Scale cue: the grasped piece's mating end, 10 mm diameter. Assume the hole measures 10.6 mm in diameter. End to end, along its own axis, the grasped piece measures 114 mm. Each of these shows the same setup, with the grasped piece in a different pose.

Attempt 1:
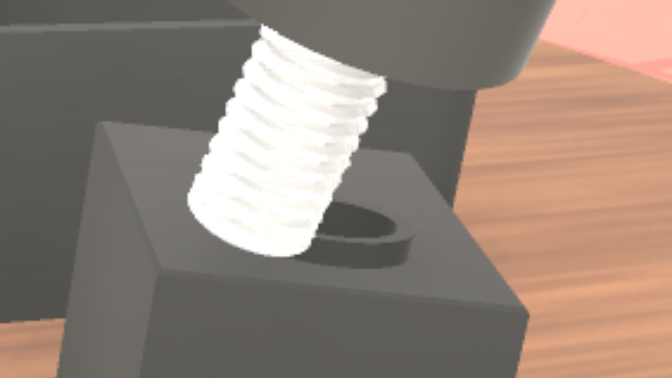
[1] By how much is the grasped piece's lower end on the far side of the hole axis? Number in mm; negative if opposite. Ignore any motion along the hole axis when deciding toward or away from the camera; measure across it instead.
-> -11
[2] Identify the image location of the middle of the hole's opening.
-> x=328, y=217
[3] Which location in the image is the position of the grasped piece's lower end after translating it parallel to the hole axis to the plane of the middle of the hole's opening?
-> x=243, y=241
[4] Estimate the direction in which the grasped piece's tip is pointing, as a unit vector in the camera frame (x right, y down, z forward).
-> [-0.27, 0.77, 0.58]

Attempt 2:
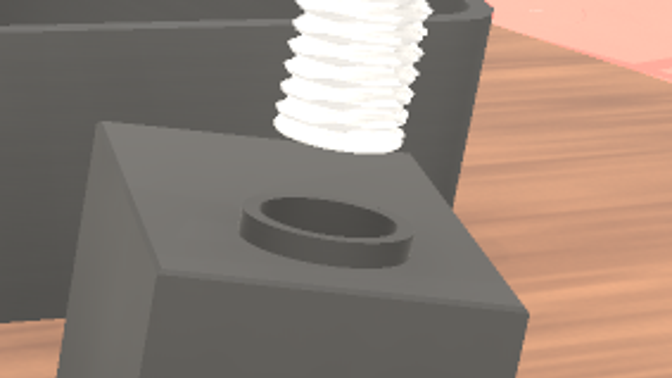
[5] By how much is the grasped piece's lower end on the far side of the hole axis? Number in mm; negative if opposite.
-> -2
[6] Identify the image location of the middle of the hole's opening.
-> x=328, y=217
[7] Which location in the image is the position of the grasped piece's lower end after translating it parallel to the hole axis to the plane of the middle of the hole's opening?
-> x=320, y=223
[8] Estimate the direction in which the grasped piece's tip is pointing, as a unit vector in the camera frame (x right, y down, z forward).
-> [-0.11, 0.91, 0.39]

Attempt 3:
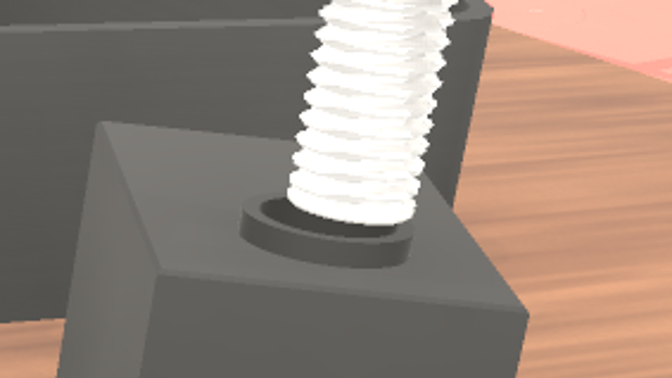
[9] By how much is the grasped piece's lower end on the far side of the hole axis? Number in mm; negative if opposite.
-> -1
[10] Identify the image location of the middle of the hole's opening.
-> x=328, y=217
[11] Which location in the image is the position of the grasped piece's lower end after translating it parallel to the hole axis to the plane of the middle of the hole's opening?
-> x=346, y=223
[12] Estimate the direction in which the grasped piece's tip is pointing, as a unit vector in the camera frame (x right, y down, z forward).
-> [-0.10, 0.92, 0.39]

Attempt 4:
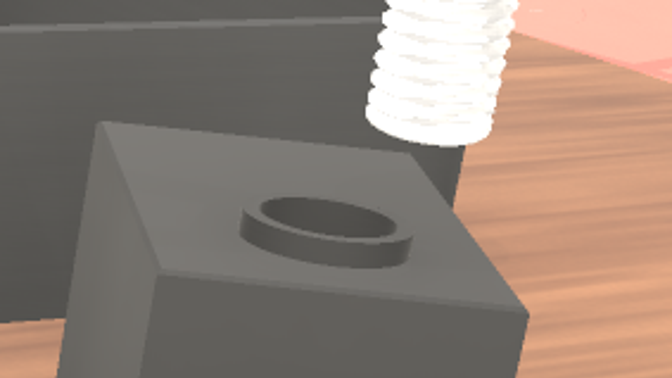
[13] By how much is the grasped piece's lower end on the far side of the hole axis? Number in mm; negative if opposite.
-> 7
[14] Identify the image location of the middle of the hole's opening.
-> x=328, y=217
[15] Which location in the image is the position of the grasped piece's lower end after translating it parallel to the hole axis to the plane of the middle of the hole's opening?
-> x=410, y=206
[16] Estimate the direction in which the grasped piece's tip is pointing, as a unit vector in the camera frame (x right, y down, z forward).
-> [-0.06, 0.87, 0.49]

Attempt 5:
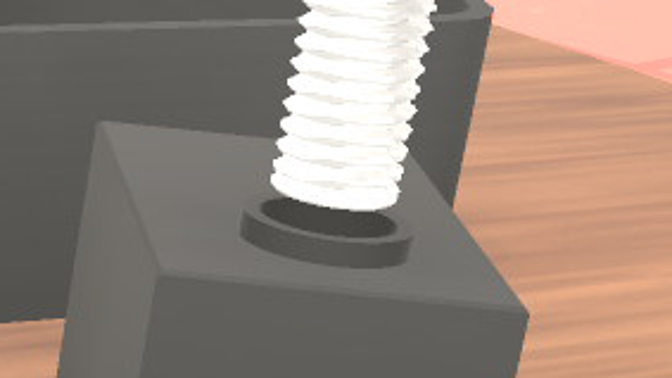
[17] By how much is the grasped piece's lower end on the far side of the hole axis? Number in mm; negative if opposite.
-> 0
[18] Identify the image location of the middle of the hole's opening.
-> x=328, y=217
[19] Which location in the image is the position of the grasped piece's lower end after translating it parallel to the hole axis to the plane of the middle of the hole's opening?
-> x=328, y=217
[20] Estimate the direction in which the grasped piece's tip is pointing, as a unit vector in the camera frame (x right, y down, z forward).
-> [-0.10, 0.92, 0.39]

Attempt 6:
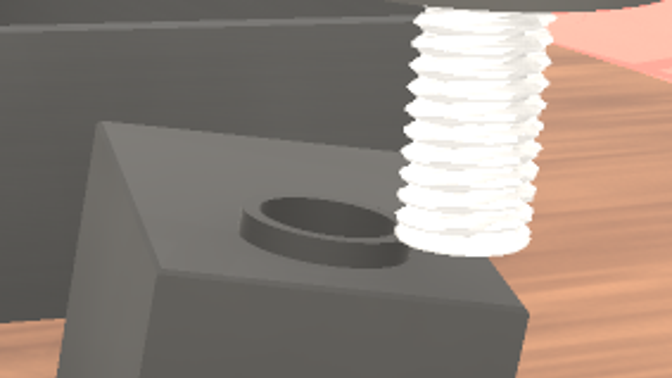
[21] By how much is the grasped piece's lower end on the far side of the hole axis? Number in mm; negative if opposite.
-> -8
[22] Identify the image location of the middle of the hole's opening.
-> x=328, y=217
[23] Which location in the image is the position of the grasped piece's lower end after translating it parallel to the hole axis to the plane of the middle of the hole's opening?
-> x=455, y=266
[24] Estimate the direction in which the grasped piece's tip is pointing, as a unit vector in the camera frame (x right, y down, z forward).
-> [-0.01, 0.93, 0.36]

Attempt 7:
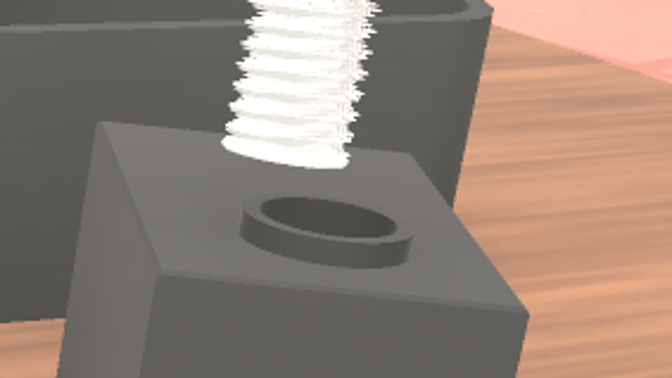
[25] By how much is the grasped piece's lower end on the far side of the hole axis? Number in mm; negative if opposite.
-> 0
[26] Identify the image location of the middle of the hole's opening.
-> x=328, y=217
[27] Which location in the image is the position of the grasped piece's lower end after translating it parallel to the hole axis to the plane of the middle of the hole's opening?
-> x=274, y=207
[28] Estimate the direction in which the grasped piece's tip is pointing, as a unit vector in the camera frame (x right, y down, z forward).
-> [-0.14, 0.95, 0.28]
